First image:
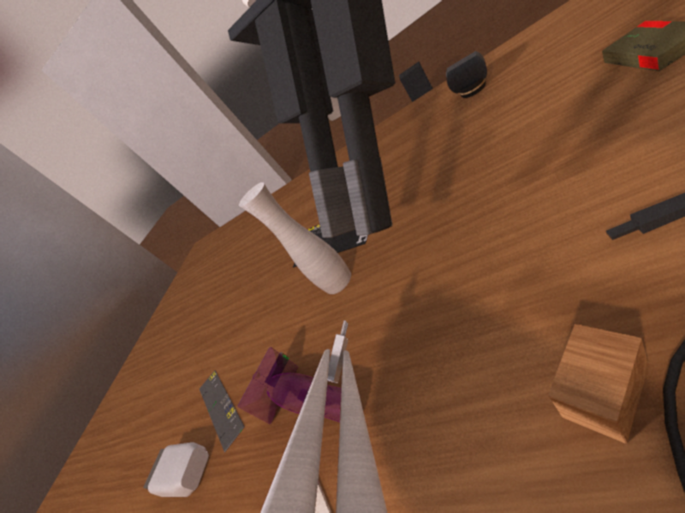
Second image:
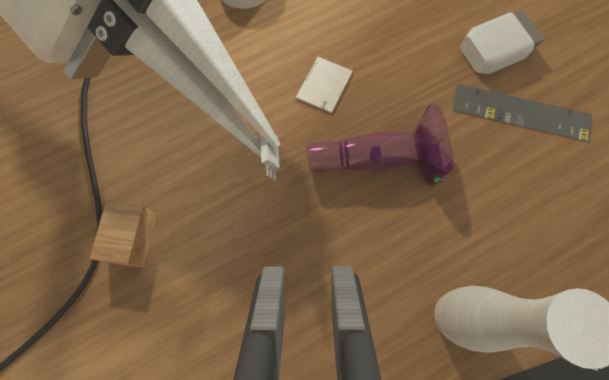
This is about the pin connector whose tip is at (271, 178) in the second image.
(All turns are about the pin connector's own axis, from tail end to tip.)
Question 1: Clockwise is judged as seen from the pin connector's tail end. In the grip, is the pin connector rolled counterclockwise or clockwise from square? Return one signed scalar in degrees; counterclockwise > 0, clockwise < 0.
14

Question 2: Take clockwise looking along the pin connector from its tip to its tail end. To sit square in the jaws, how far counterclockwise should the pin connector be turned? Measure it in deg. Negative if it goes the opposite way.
14
